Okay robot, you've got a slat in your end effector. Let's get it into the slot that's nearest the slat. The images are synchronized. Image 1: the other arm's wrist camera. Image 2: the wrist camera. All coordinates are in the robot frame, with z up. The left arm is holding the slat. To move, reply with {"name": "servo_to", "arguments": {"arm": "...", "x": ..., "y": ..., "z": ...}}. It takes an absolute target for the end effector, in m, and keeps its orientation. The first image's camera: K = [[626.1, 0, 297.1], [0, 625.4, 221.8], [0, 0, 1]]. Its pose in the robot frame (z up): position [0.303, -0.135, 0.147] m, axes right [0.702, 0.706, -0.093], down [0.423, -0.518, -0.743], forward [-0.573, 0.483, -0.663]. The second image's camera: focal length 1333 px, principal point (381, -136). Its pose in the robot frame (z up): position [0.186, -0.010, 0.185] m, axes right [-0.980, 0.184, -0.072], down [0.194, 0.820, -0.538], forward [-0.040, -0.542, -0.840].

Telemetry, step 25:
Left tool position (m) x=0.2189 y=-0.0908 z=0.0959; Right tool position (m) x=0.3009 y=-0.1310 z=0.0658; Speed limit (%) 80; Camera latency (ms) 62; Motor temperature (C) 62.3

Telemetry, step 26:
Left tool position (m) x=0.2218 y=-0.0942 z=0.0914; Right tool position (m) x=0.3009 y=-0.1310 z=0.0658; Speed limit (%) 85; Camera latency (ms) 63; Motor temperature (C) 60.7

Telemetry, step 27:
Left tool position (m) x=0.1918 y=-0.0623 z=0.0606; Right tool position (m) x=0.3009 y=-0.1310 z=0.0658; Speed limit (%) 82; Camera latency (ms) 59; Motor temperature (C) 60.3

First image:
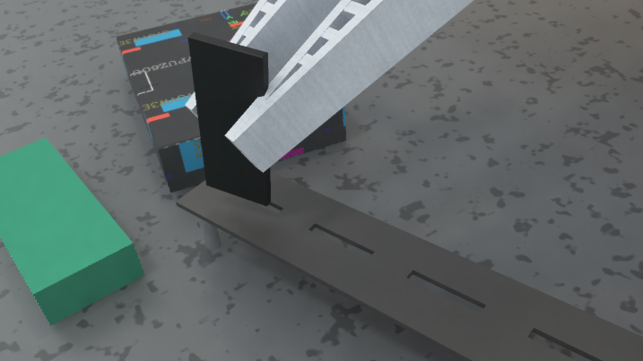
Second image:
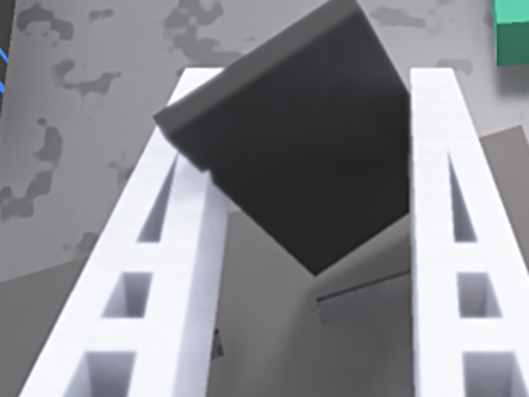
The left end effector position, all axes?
x=0.1918 y=-0.0623 z=0.0606
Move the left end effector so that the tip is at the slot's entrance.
{"name": "servo_to", "arguments": {"arm": "left", "x": 0.1909, "y": -0.0564, "z": 0.0544}}
